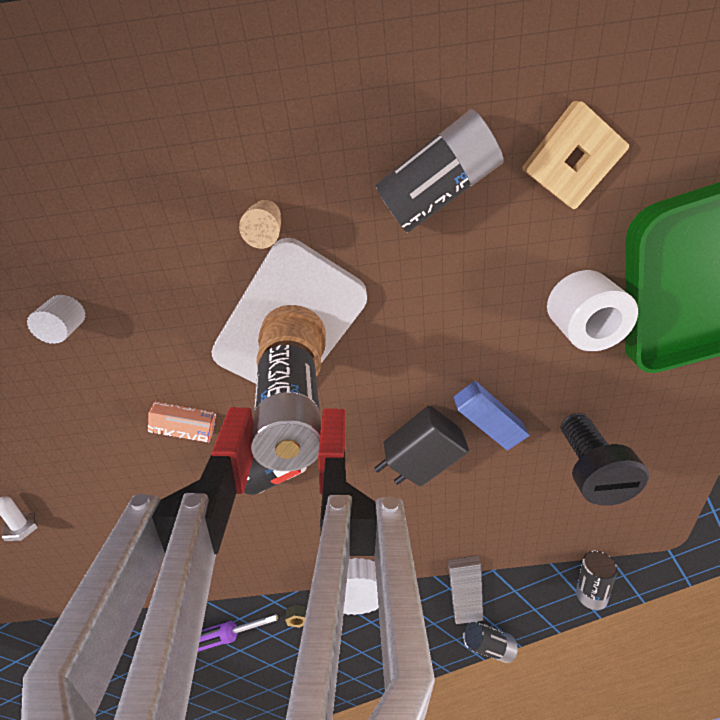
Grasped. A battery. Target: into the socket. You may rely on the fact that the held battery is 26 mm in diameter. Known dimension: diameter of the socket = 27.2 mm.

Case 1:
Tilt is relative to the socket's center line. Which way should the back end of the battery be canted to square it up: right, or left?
It should be canted left.
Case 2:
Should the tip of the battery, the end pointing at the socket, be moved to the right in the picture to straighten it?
Yes
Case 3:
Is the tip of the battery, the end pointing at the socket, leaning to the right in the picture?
No
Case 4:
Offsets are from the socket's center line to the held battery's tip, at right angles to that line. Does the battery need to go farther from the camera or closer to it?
Farther from the camera, by 7.5 mm.
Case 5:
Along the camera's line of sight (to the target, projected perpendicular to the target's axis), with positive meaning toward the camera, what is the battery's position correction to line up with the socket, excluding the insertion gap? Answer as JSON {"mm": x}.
{"mm": -7.5}
